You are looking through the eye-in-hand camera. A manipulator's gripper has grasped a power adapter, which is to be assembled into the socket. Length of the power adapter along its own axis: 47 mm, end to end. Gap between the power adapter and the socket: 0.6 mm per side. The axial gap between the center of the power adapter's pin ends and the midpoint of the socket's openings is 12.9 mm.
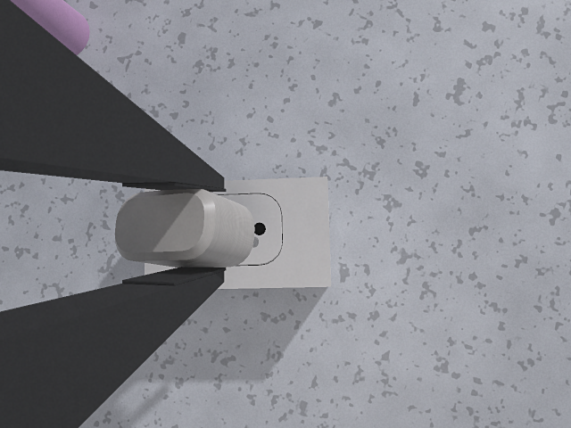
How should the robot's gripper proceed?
Tilt the power adapter's rear end 20° to the right and 6° toward the bottom of the picture, pivoting on its tip. Shift the power adapter 1.1 mm to the left and 6.3 mm toward the top of the picture. Then slide it straight in.

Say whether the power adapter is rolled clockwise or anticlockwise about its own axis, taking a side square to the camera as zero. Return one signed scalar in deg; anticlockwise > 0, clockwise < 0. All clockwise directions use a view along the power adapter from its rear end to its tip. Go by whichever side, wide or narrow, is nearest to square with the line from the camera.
15

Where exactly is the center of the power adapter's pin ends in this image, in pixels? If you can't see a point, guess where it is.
(234, 243)

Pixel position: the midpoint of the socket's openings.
(237, 229)

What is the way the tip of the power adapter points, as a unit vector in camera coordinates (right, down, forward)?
[0.43, 0.19, 0.88]

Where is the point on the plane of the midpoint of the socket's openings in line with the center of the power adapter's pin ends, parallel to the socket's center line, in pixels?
(239, 244)

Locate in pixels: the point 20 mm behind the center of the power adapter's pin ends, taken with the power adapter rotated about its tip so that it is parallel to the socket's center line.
(223, 241)
